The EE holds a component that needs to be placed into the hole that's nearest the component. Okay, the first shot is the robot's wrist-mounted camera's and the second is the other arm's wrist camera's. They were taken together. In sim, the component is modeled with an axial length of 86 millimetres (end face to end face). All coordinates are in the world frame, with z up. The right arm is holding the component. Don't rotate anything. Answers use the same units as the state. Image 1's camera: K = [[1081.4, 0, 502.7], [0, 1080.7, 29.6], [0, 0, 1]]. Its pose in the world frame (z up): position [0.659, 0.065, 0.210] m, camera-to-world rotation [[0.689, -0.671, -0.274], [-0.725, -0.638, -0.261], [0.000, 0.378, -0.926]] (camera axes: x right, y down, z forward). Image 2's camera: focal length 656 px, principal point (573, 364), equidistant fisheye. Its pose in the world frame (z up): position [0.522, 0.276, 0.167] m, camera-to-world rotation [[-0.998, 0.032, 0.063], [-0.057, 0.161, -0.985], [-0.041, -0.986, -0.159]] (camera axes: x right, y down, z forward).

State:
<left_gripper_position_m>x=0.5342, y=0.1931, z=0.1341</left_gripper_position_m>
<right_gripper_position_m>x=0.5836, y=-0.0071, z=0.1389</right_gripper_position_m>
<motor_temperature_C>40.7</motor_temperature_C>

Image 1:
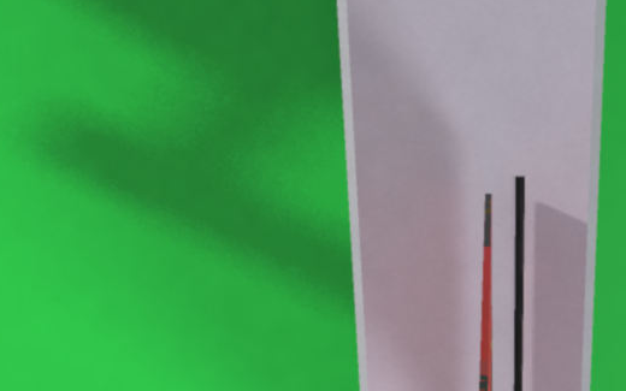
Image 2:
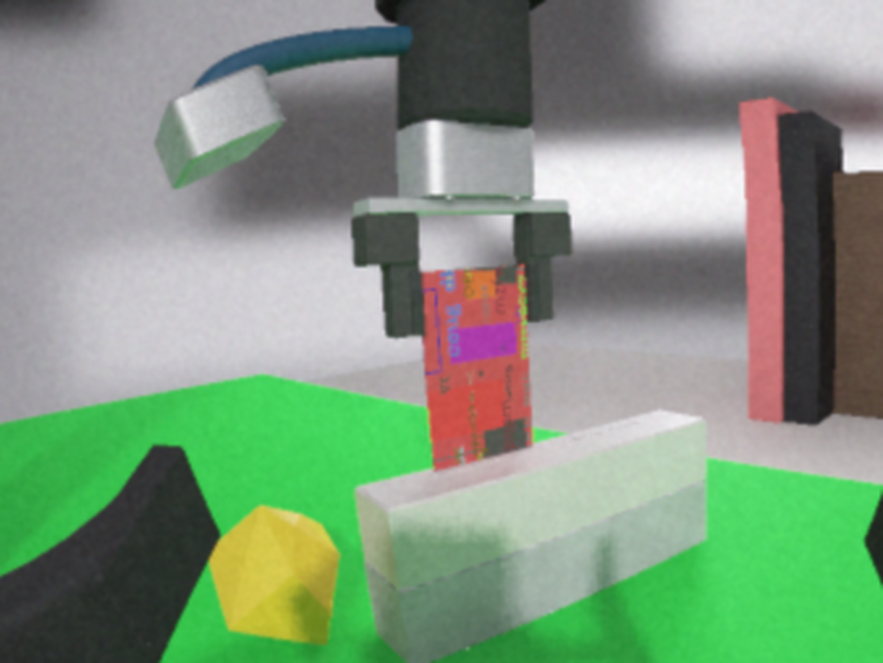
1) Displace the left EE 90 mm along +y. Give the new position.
x=0.5342, y=0.2831, z=0.1341
